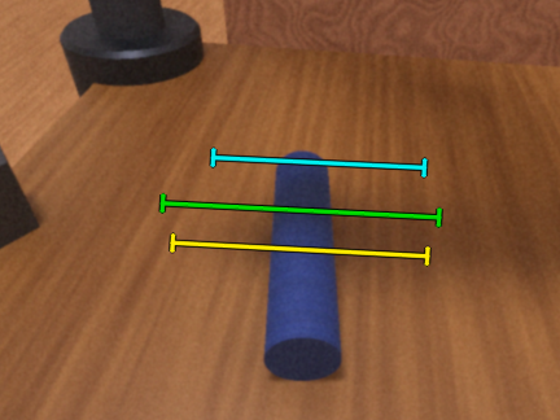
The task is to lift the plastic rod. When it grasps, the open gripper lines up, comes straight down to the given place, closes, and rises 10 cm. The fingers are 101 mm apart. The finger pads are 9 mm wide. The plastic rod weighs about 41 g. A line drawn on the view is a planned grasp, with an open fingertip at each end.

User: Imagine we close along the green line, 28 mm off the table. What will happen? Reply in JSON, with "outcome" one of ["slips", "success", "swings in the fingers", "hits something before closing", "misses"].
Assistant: {"outcome": "misses"}
